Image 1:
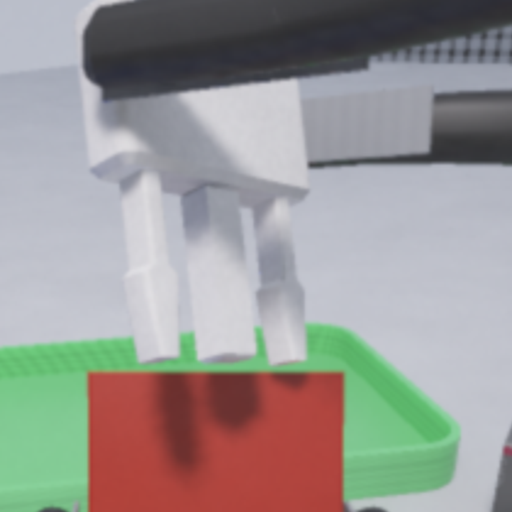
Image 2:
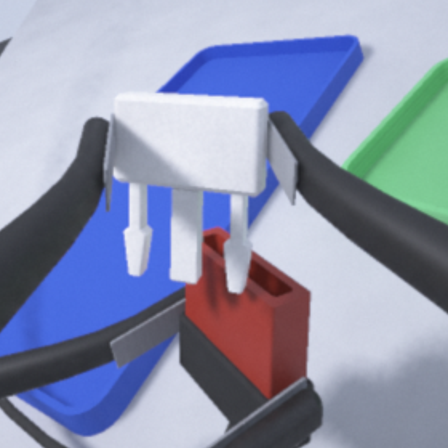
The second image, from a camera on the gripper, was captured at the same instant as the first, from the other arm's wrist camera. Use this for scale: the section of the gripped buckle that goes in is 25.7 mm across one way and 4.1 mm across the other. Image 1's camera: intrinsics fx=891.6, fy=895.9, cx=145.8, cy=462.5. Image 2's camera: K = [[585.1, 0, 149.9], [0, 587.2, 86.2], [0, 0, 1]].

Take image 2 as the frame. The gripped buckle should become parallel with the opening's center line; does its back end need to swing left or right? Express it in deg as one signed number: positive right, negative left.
-1
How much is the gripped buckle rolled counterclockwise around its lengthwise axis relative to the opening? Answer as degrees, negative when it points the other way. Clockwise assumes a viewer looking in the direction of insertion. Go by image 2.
41
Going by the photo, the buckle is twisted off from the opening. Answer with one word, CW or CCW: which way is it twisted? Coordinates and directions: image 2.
CCW
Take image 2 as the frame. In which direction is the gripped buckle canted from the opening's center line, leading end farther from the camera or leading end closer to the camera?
closer
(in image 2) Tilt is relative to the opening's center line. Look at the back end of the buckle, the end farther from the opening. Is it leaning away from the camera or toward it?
Away
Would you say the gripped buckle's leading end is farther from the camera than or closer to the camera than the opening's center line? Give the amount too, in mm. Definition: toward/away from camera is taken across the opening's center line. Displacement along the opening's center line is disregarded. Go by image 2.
8.6 mm closer
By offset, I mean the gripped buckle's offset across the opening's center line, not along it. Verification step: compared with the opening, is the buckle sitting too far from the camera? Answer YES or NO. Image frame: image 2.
NO
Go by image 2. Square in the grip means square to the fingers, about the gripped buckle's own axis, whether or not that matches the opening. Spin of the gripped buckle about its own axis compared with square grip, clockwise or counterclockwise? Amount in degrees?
21° clockwise
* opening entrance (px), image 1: (213, 372)
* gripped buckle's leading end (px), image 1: (227, 361)
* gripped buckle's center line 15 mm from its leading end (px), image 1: (212, 226)
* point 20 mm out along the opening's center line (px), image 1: (214, 211)
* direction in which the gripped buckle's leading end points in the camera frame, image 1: [0.11, 0.99, -0.03]
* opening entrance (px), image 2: (242, 261)
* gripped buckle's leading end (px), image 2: (186, 279)
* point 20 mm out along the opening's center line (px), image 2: (244, 173)
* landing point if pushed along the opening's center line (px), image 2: (186, 282)
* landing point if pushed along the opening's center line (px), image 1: (227, 367)
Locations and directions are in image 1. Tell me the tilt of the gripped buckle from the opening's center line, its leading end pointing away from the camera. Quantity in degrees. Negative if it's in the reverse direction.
-5
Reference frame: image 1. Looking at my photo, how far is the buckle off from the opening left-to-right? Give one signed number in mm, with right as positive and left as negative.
+1.7 mm
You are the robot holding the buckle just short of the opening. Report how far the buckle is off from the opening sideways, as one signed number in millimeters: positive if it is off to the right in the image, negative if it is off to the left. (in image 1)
+1.7 mm
